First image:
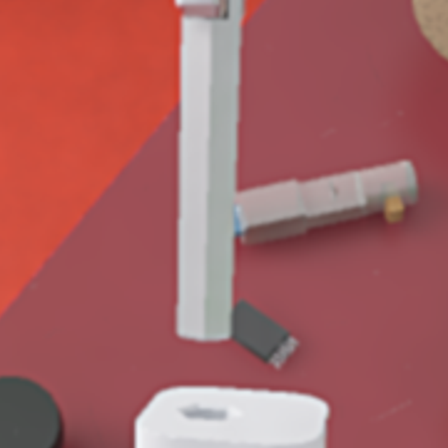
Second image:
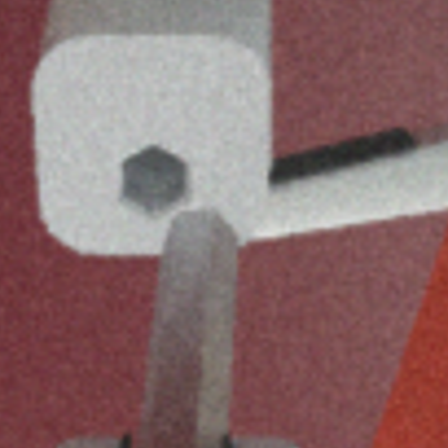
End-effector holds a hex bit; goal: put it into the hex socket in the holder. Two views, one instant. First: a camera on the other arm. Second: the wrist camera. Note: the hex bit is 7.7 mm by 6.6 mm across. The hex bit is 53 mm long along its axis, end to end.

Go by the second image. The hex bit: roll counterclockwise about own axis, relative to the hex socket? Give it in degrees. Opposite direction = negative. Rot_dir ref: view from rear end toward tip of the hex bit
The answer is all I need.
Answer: -21
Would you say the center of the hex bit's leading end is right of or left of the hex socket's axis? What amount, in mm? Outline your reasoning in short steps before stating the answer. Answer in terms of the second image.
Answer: Tip at [200, 237], hex socket at [153, 181]
Gap along the axis ≈ 11.8 mm
Pushed straight in, it lands at [203, 181]
Its miss has a component of 50.1 px right
Scale that way ≈ 9.64 px/mm
Offset = 50.1 / 9.64 = 5.2 mm
Answer: Right, 5.2 mm
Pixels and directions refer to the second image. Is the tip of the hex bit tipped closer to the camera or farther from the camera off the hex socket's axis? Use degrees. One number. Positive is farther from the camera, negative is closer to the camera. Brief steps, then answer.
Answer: If it were straight, the hex bit would be seen about 29° from end-on
It's seen about 29° from end-on
Its rear end leans 29 - 29 = 0°
Answer: 0
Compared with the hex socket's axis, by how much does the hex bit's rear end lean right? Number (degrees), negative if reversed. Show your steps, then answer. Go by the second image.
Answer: Tip at [200, 237]
30 mm back along its center line: [185, 409]
If it were straight, that would be at [192, 409]
The difference has a component of 7.7 px left
At about 11.67 px/mm, that's 7.7 / 11.67 = 0.7 mm
Its rear end leans asin(0.7 / 30) = 1° that way, so its tip points right
Answer: -1
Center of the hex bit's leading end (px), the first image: [204, 335]
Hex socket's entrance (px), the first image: [209, 411]
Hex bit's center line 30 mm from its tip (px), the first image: [210, 84]
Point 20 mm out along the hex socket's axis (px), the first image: [212, 264]
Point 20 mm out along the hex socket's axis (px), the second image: [143, 279]
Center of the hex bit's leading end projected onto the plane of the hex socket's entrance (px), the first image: [202, 422]
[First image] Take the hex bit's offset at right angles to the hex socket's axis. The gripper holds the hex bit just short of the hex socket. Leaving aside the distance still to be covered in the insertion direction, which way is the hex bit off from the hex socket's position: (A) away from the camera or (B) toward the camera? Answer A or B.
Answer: B
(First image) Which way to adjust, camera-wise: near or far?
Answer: Far.
